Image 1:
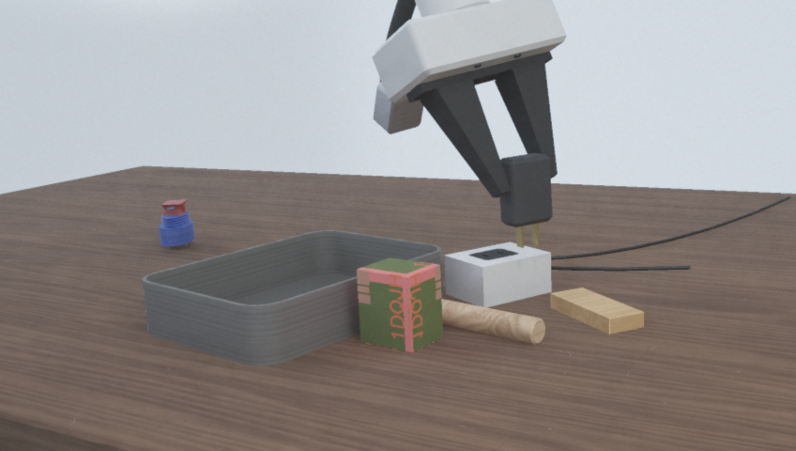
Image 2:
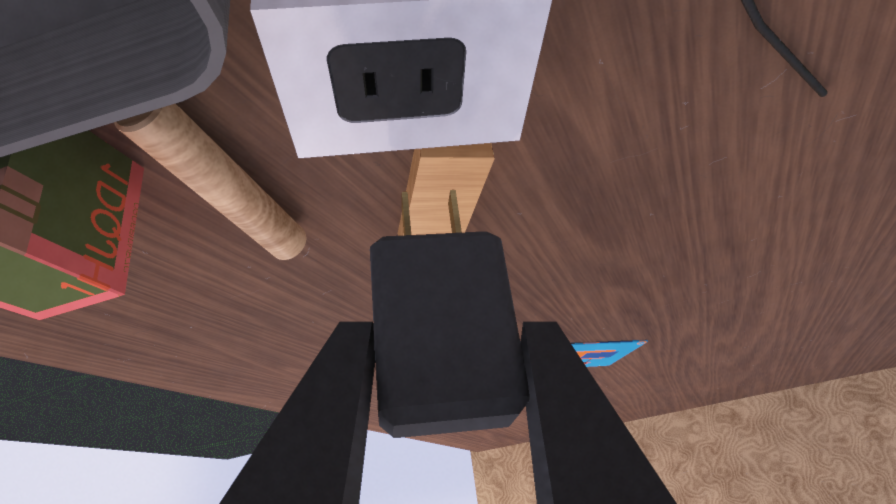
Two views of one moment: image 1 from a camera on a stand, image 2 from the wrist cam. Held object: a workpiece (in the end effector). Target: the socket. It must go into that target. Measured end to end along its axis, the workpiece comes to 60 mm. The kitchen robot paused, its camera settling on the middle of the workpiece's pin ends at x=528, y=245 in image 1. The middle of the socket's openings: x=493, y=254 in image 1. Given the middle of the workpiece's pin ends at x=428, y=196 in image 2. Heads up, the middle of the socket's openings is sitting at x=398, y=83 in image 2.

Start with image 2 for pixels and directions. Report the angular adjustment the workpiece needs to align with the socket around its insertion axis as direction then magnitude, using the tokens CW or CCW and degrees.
CCW 3

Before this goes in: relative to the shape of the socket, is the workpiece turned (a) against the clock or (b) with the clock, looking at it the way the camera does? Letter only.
b

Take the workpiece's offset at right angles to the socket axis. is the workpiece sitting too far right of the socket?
yes

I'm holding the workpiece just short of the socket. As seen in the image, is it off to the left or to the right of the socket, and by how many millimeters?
To the right, 3.5 mm

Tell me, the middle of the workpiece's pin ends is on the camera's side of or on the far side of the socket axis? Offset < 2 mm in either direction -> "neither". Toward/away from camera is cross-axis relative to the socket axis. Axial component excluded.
far side

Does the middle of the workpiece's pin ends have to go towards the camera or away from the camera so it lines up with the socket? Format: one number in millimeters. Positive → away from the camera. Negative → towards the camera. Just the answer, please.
-31.4

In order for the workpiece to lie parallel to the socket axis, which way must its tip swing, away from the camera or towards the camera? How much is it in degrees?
towards, 1 degree

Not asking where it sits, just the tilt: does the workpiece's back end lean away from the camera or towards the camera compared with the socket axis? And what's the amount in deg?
towards, 1 degree

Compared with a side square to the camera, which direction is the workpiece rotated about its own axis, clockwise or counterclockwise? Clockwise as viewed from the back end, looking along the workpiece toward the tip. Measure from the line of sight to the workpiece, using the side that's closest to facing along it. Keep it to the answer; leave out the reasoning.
clockwise

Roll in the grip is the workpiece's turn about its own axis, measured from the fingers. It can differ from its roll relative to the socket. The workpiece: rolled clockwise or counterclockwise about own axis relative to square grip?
clockwise

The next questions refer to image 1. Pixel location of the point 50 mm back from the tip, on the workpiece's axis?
x=524, y=171

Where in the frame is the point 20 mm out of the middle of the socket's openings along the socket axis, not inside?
x=492, y=225

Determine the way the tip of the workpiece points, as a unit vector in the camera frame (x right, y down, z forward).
[0.08, 0.98, 0.19]

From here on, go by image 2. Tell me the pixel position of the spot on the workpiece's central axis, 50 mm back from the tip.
x=449, y=380

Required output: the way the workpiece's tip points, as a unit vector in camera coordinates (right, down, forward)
[-0.11, -0.87, 0.48]

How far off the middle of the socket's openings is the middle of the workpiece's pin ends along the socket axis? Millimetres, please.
10.4 mm

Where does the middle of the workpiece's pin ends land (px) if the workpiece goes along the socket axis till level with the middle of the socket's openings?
x=423, y=165

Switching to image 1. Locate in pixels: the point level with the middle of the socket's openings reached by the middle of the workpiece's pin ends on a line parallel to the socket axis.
x=528, y=260

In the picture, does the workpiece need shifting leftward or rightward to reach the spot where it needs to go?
It needs shifting leftward.

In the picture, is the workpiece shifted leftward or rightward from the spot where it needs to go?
It's shifted rightward.

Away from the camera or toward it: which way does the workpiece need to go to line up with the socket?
away

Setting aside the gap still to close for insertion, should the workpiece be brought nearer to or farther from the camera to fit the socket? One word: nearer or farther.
farther
